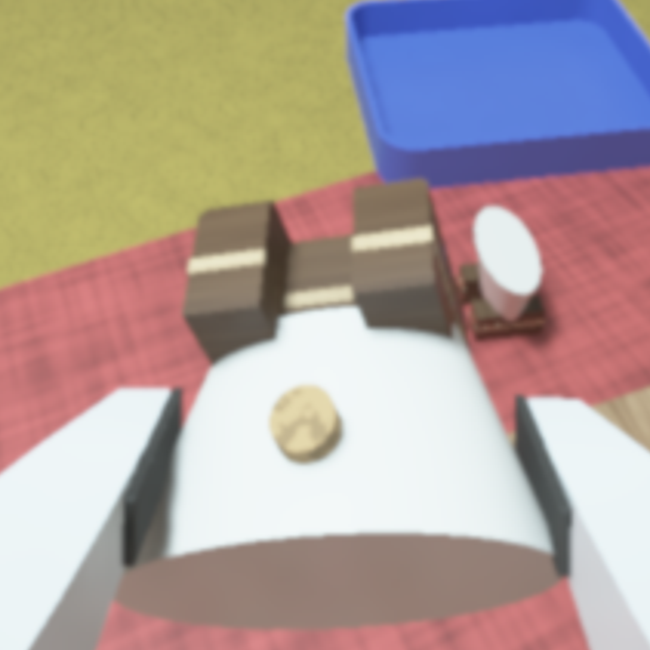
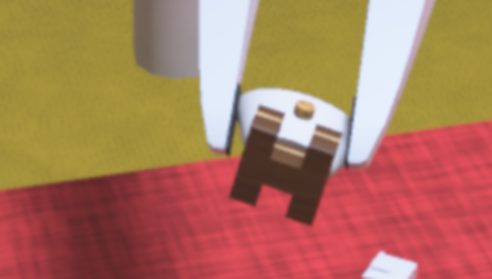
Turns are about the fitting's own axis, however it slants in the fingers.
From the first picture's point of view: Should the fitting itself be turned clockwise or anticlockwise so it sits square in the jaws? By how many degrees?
clockwise, 14°
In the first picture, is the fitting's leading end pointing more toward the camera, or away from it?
away
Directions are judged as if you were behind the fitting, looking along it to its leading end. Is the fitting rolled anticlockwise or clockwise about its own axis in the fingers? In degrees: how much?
anticlockwise, 14°
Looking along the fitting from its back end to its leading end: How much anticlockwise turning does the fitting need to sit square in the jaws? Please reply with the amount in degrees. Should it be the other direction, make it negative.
-14
